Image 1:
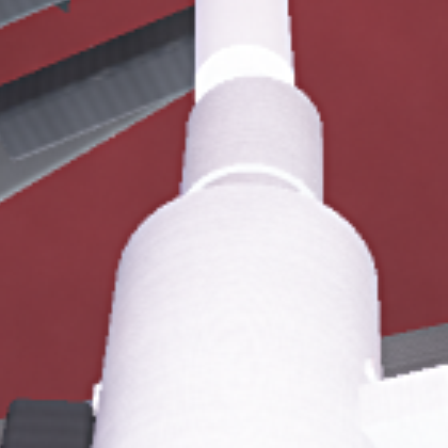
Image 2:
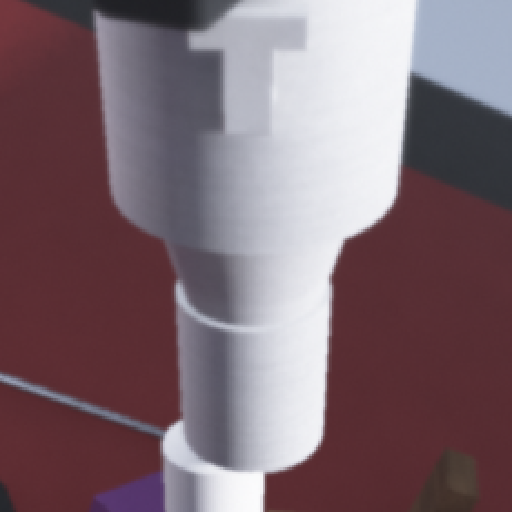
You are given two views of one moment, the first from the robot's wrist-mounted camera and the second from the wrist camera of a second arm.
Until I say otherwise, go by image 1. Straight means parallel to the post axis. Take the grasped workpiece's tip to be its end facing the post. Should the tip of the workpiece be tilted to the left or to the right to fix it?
The tip should be tilted to the left.

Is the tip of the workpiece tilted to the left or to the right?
The tip is tilted to the right.

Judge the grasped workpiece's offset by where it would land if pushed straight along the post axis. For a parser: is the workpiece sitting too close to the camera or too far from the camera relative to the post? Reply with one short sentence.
It is too far from the camera.

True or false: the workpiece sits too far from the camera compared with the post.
True

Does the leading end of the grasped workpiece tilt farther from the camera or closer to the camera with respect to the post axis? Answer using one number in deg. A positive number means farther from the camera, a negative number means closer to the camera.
0
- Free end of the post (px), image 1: (245, 97)
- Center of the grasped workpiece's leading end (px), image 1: (254, 132)
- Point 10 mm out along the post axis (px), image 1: (247, 141)
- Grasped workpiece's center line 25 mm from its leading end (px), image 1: (249, 249)
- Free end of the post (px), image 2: (213, 430)
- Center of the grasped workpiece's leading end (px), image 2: (252, 429)
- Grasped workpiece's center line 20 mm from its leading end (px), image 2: (253, 289)
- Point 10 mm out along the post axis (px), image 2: (212, 361)
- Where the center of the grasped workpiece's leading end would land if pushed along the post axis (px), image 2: (252, 433)
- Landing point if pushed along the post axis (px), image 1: (254, 129)
